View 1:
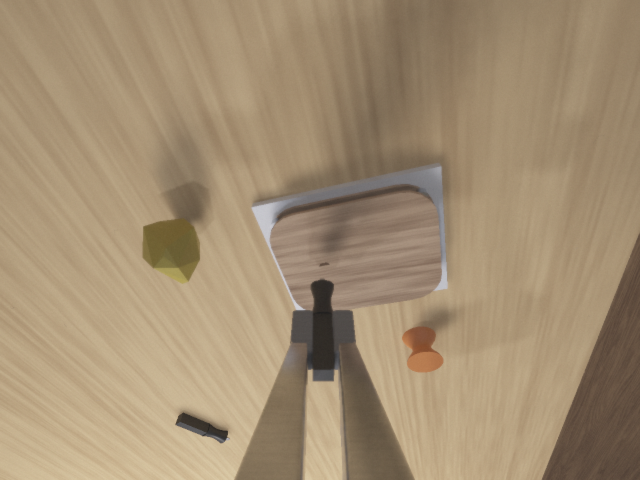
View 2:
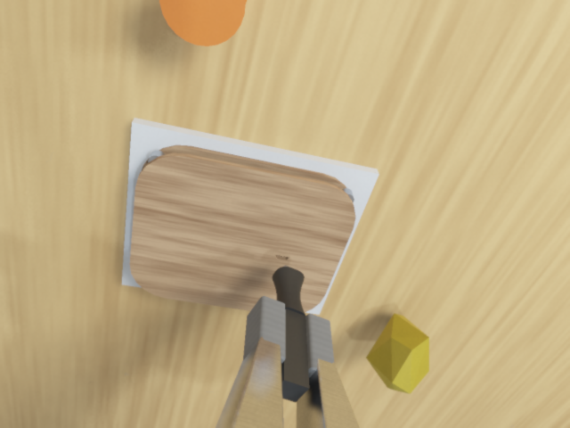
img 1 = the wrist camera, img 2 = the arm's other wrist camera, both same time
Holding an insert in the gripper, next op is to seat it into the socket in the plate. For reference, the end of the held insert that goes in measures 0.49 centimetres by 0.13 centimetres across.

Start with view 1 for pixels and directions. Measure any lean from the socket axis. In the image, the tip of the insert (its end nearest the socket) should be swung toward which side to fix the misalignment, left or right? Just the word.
right
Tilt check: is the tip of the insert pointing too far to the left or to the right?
left
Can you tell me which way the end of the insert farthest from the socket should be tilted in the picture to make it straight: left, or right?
Left
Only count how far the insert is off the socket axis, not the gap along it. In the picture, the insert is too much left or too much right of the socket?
Too much left
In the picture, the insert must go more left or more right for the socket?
More right
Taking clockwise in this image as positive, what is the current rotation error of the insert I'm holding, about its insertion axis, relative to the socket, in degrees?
+15°
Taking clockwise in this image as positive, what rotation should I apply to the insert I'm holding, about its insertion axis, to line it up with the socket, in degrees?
-15°
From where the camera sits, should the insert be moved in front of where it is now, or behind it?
in front
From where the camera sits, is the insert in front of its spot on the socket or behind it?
behind
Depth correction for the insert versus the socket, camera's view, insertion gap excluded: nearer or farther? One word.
nearer
